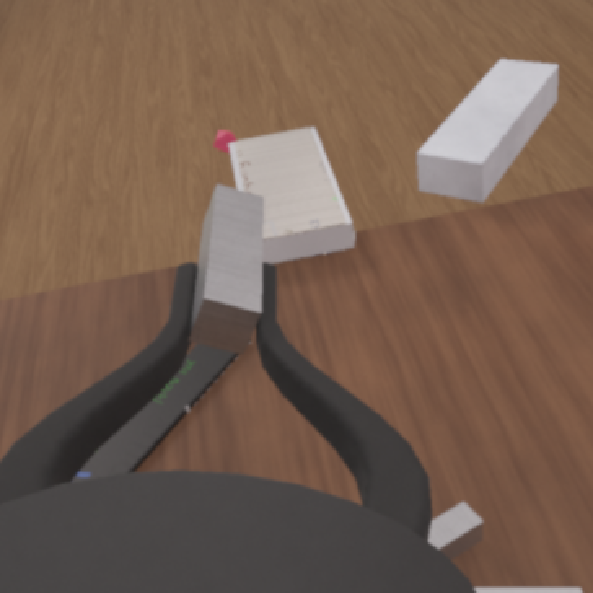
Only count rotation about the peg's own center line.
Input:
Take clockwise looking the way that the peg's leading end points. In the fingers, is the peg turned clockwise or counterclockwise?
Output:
clockwise
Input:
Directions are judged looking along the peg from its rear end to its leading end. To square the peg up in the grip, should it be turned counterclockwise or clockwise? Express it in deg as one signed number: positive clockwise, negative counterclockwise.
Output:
-19
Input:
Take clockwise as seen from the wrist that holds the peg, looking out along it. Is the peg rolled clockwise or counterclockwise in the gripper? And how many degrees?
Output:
clockwise, 19 degrees
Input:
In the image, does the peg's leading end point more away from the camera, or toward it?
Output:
away
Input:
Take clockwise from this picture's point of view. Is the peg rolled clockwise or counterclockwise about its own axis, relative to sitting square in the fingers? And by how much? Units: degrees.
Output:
clockwise, 19 degrees
